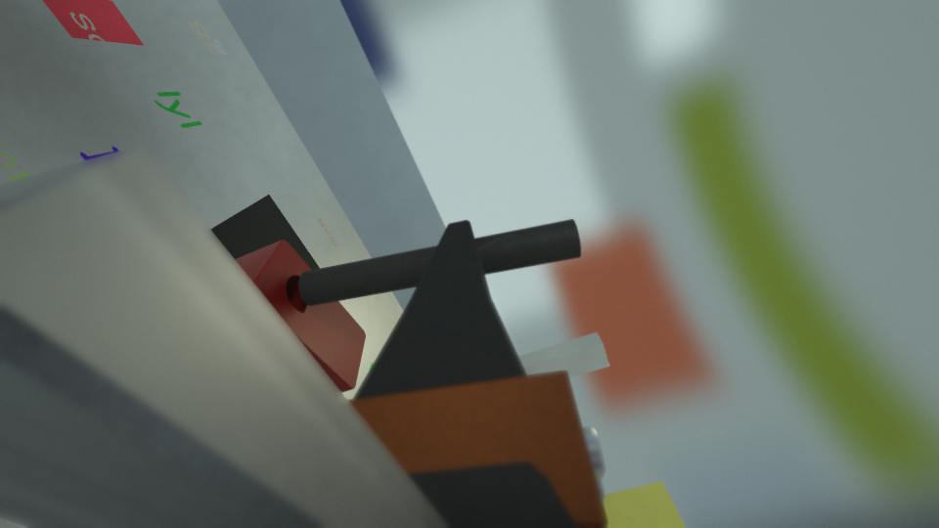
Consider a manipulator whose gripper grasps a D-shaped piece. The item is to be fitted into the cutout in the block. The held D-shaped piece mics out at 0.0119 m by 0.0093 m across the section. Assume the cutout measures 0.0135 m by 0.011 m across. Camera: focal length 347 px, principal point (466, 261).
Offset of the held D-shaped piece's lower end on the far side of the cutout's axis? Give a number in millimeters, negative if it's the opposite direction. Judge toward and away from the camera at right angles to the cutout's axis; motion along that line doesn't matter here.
0.4

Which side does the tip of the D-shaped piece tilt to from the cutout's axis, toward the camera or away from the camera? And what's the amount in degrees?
0°

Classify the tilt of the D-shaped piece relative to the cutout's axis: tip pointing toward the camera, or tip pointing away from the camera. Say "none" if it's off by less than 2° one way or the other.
none

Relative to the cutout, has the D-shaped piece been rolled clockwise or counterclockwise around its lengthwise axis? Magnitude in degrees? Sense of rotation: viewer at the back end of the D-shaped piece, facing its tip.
Counterclockwise, 11°

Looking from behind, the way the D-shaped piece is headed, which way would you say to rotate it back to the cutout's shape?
Clockwise.

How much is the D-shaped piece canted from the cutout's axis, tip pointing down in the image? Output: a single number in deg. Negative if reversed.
-10
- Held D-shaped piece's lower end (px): (309, 288)
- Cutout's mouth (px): (300, 294)
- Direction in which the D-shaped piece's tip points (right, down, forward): [-0.97, 0.18, 0.14]
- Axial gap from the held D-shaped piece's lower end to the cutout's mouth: 3.7 mm
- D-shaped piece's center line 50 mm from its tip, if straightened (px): (446, 235)
